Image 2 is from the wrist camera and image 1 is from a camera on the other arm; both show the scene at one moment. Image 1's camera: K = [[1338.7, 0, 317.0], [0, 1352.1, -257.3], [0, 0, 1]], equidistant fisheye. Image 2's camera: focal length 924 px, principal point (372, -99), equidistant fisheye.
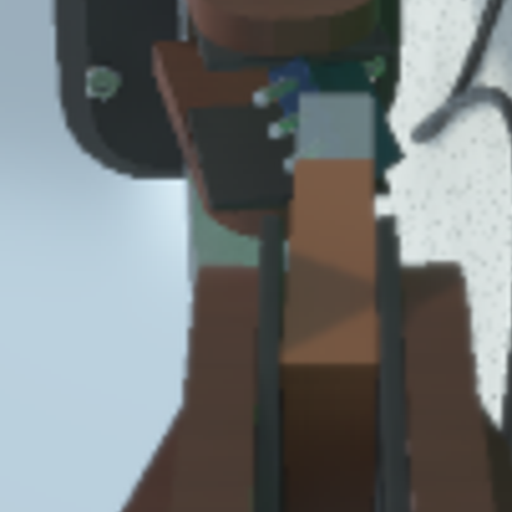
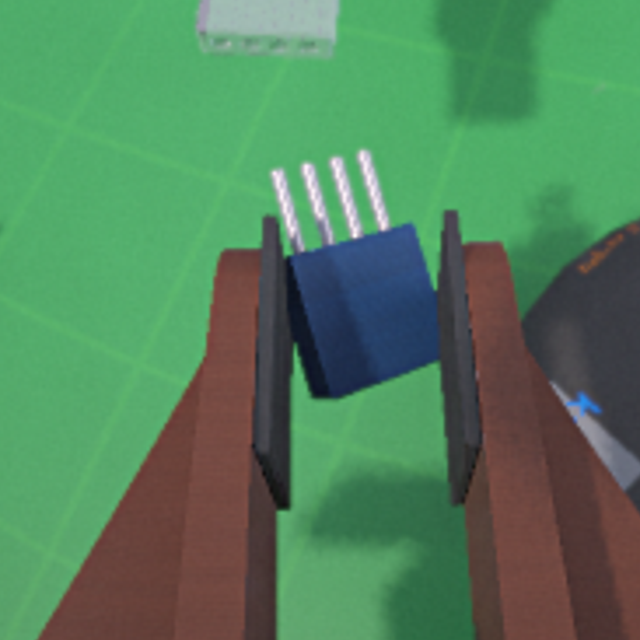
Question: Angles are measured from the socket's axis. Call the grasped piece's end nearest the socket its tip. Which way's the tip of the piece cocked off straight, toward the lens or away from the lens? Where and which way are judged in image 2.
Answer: Toward

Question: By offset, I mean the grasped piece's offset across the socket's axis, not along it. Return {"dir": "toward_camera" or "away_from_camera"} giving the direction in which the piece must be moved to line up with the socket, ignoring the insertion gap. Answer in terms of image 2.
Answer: {"dir": "away_from_camera"}

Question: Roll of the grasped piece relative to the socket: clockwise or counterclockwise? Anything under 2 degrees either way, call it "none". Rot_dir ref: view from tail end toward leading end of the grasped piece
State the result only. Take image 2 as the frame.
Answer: Clockwise

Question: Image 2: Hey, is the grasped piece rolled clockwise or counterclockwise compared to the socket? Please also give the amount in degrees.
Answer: Clockwise, 29 degrees

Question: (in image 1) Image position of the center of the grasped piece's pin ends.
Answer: (282, 148)

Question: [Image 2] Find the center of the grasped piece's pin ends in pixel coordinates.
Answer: (321, 162)

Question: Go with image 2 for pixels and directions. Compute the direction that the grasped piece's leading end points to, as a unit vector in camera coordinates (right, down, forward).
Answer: [-0.28, -0.90, 0.33]

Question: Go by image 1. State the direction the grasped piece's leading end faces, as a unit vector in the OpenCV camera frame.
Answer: [-0.35, -0.07, -0.94]

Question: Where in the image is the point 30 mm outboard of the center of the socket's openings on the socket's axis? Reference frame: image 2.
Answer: (238, 290)

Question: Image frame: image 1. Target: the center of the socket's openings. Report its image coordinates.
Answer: (336, 178)

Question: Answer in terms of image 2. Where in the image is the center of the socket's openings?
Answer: (265, 45)

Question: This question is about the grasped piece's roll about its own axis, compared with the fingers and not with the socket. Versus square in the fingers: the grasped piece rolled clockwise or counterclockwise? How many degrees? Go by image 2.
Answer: Clockwise, 32 degrees

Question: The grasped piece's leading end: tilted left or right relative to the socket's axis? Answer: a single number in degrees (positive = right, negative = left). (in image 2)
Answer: -20

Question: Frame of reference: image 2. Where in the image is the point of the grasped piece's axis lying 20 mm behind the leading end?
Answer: (374, 346)

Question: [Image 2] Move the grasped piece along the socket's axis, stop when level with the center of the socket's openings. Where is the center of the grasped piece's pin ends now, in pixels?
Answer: (330, 24)

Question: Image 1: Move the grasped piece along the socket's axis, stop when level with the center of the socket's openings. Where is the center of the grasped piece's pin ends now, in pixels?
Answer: (272, 255)

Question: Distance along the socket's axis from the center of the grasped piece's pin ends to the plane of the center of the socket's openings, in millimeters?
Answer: 17.1 mm

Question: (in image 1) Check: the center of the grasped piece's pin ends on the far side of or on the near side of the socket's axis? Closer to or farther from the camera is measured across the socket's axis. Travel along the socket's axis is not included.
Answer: Far side

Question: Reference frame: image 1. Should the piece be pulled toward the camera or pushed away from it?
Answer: pulled
